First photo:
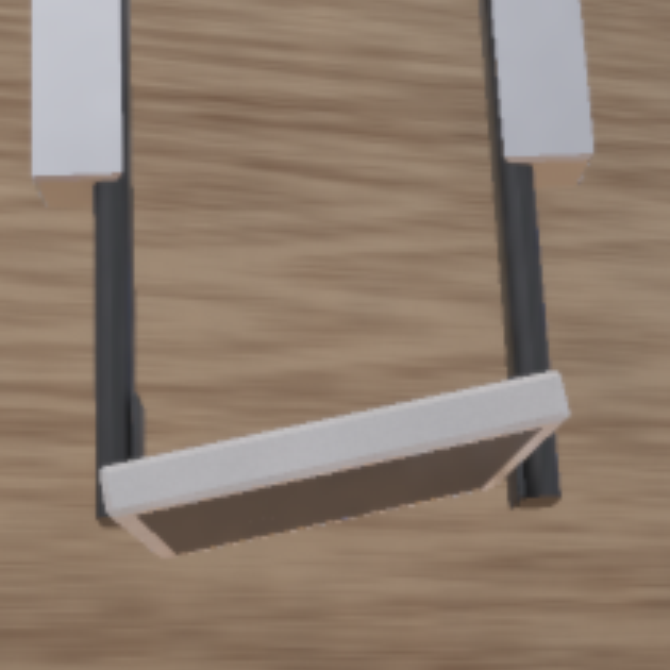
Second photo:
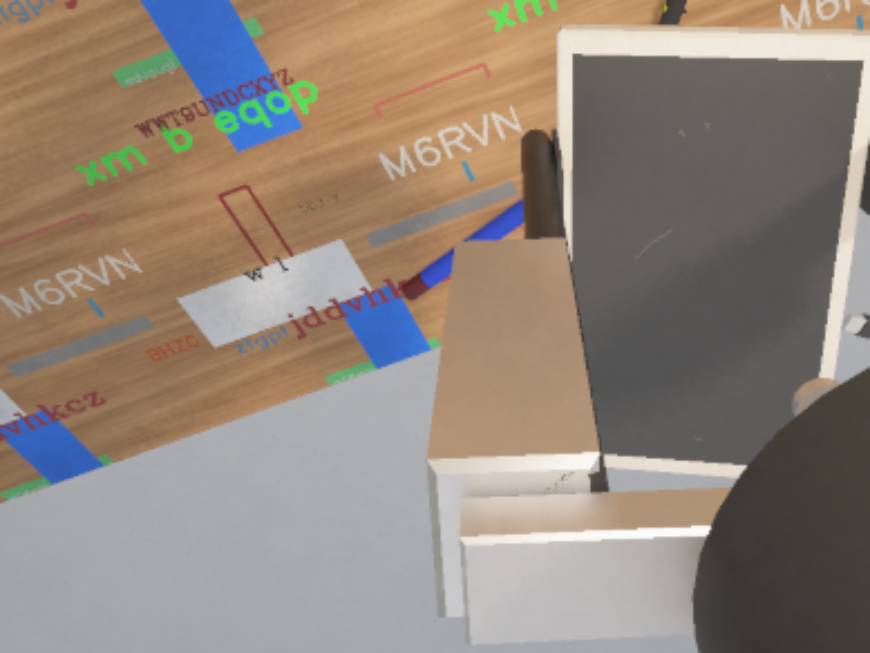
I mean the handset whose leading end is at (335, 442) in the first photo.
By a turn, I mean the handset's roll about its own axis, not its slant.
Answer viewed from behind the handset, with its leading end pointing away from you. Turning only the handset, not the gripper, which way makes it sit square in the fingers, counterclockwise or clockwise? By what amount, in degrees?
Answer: Counterclockwise, 9°

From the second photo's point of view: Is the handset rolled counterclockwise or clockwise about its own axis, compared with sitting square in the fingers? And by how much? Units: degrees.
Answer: Clockwise, 9°

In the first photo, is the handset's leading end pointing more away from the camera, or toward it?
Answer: Toward

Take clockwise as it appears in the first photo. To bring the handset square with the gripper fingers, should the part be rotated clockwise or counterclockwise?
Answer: Clockwise

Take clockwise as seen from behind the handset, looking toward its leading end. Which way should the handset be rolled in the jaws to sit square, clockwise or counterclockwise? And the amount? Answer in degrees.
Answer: Counterclockwise, 9°
